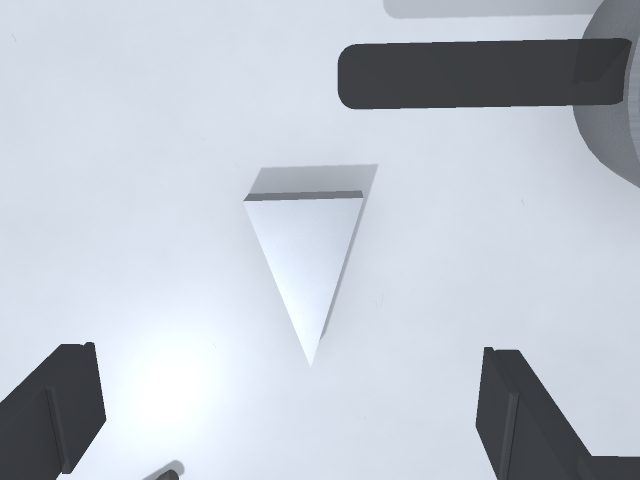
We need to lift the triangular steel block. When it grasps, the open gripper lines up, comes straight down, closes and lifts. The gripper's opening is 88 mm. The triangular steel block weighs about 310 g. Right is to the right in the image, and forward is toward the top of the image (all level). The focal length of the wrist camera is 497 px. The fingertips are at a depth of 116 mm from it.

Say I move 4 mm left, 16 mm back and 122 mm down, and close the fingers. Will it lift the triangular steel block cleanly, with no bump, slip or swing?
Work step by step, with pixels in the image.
Open fingertips: (211, 264) and (396, 265)
Their height above the table: 19 mm
Way in: clear.
Between the pads: nothing. They close 2 mm short of it.
Answer: No.

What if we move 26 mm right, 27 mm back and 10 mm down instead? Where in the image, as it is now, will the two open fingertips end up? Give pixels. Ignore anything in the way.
(226, 448) and (556, 454)

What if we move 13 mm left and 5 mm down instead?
(59, 369) and (420, 374)

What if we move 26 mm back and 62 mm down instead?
(185, 346) and (424, 349)
